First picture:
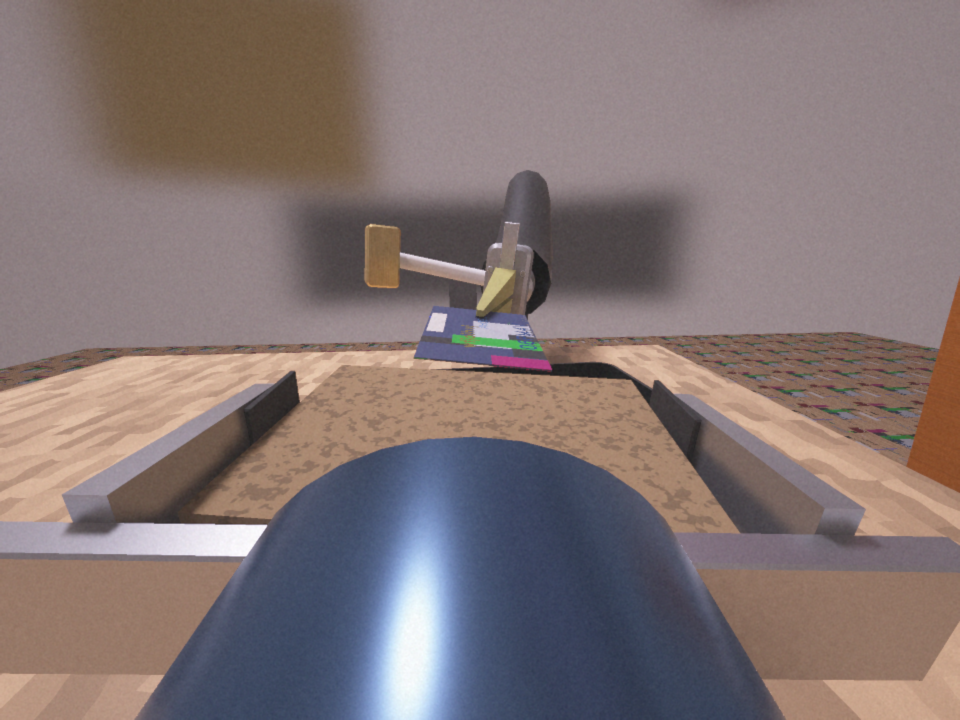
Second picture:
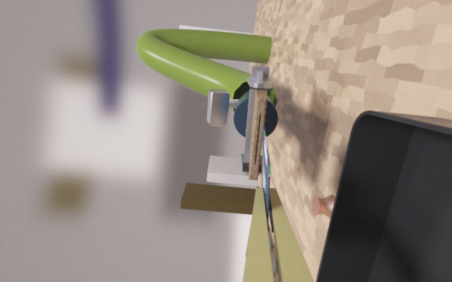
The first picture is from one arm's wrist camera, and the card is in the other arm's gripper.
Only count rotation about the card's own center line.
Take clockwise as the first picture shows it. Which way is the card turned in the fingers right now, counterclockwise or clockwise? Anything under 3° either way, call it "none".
none

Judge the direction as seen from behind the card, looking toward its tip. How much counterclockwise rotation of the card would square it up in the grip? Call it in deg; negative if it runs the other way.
0

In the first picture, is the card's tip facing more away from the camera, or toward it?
Toward
